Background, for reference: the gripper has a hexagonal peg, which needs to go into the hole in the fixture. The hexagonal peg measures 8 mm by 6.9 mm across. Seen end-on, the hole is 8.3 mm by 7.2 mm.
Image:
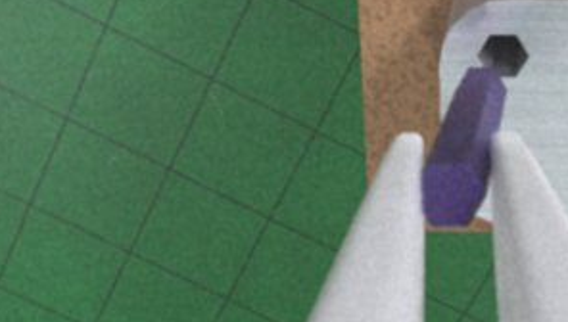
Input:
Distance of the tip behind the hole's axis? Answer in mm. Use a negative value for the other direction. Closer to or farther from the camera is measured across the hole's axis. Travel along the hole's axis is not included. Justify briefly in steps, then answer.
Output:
Tip at [481, 89], hole at [503, 56]
Gap along the axis ≈ 7.3 mm
Pushed straight in, it lands at [484, 71]
Its miss has a component of 17.7 px away from the viewer
Scale that way ≈ 5.89 px/mm
Offset = 17.7 / 5.89 = 3.0 mm
Answer: 3.0

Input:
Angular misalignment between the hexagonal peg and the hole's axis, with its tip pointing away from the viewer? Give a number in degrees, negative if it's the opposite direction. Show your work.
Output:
If it were straight, the hexagonal peg would be seen about 23° from end-on
It's seen about 10° from end-on
Its tail end leans 23 - 10 = 13° toward the viewer, so its tip points away from the viewer
Answer: 13
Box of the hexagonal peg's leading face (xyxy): [457, 66, 505, 111]
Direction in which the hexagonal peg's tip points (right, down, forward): [0.08, -0.25, 0.97]
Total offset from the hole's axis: 4.0 mm
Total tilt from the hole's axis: 13°
